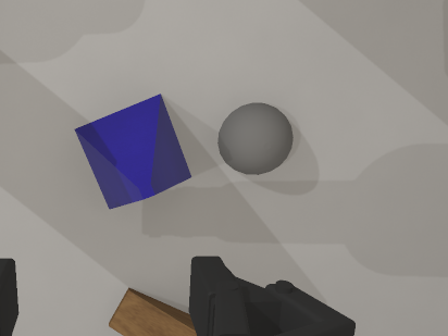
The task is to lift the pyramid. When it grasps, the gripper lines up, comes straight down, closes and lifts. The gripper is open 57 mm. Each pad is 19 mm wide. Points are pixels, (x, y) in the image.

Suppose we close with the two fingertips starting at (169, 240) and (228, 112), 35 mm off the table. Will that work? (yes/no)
no
